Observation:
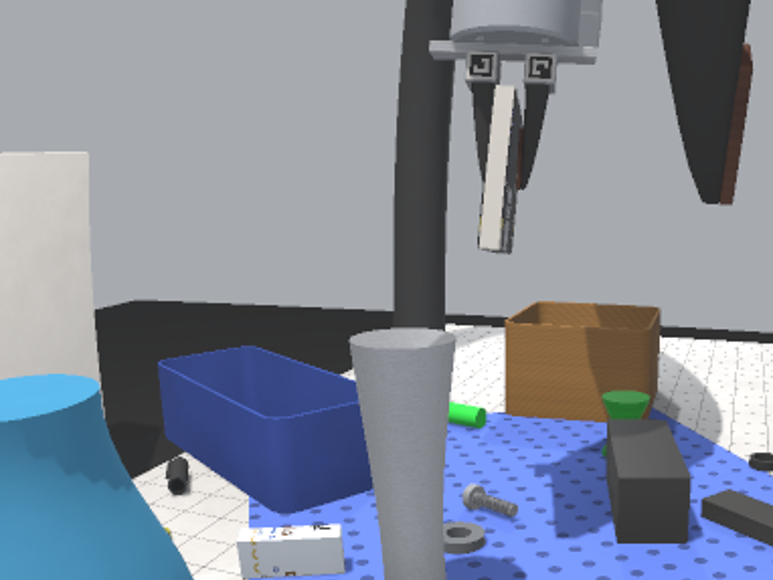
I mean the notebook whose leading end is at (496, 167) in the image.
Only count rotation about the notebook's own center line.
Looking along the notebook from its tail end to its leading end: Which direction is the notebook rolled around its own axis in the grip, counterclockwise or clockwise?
Counterclockwise

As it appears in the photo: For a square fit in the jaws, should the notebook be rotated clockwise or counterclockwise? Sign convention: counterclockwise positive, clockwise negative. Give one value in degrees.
+2
